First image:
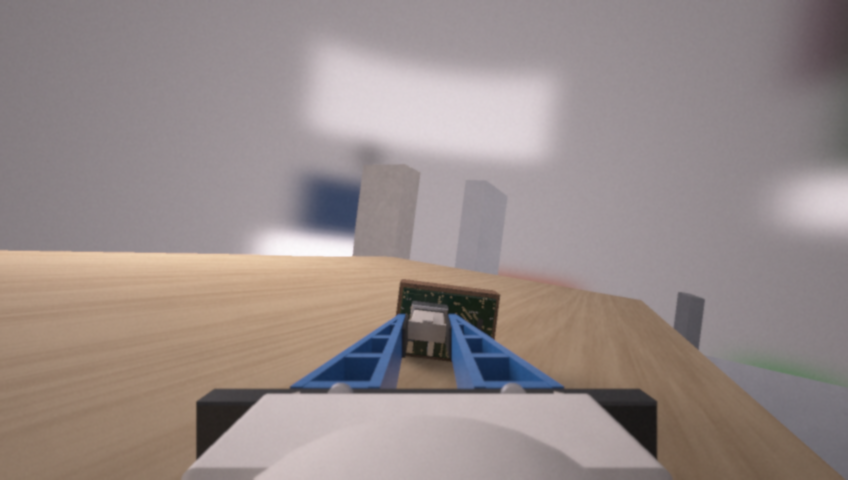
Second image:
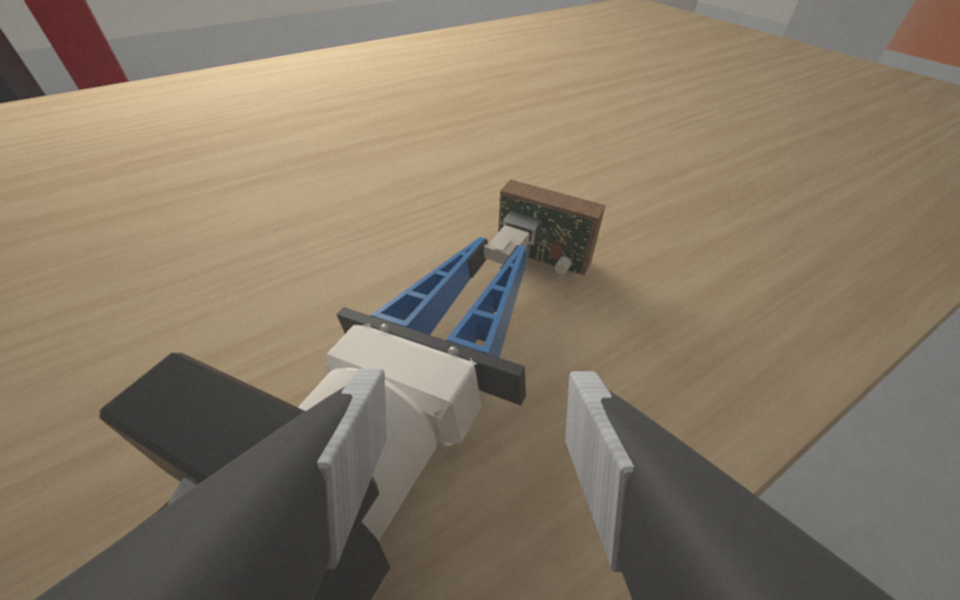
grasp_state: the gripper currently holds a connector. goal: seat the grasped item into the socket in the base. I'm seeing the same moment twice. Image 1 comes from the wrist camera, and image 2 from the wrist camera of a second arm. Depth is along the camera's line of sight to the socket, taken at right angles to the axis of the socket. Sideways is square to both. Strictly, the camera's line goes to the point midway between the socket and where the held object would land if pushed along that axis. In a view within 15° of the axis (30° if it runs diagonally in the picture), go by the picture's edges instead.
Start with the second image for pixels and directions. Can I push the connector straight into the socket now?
Yes. It's lined up and straight, so slide it straight in.
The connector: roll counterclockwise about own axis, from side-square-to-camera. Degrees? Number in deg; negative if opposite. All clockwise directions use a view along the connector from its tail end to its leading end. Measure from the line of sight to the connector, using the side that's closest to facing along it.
+28
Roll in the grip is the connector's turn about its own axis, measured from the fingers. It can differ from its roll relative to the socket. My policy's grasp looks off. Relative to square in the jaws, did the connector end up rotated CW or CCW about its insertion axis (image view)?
CW
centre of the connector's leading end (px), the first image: [428, 318]
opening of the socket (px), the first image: [428, 317]
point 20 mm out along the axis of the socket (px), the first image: [428, 329]
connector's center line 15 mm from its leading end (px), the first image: [427, 326]
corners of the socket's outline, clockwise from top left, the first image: [414, 308], [444, 311], [442, 327], [412, 323]
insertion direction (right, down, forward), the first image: [0.00, 0.00, 1.00]
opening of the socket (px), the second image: [518, 232]
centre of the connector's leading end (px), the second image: [516, 234]
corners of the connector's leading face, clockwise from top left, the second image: [504, 224], [529, 232], [528, 243], [504, 235]
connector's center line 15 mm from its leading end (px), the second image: [504, 248]
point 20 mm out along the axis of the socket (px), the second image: [503, 252]
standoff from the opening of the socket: 1.7 mm
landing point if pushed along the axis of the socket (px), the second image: [517, 232]
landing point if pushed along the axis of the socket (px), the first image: [428, 317]
